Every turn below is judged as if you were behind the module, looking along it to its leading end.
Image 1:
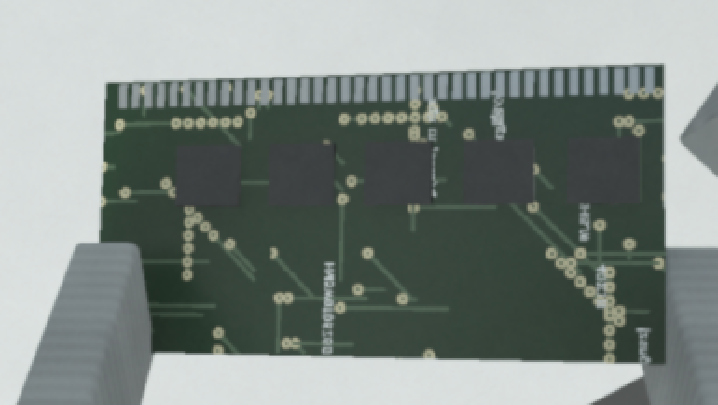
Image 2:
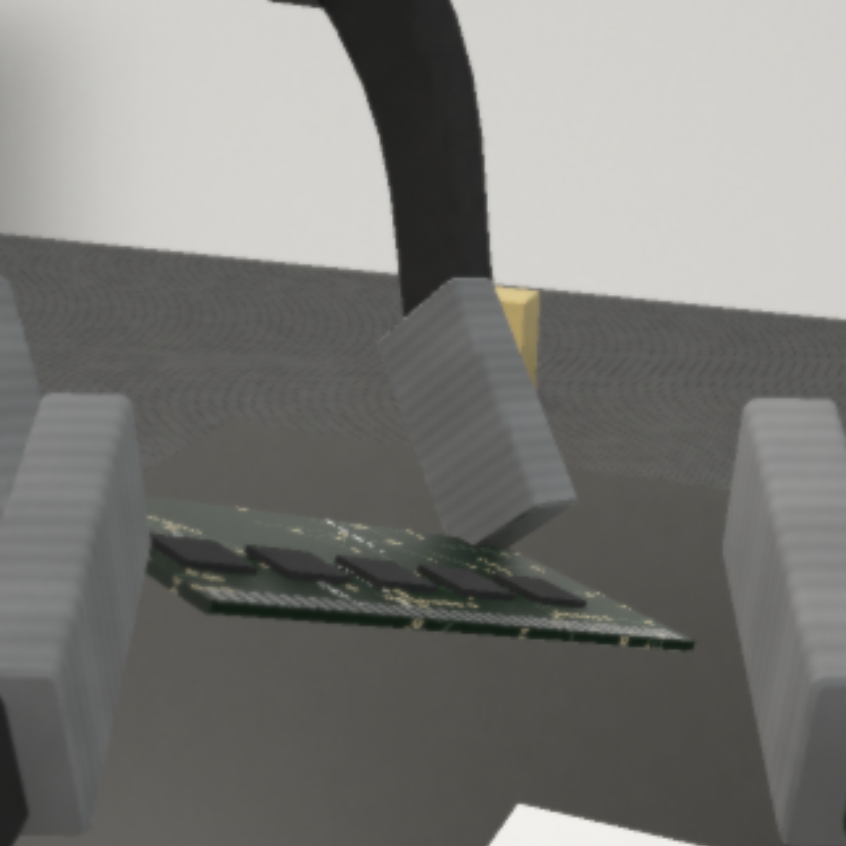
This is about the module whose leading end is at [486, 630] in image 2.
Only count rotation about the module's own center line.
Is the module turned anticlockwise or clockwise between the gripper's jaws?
Anticlockwise
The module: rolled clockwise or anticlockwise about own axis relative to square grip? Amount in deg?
12 degrees anticlockwise
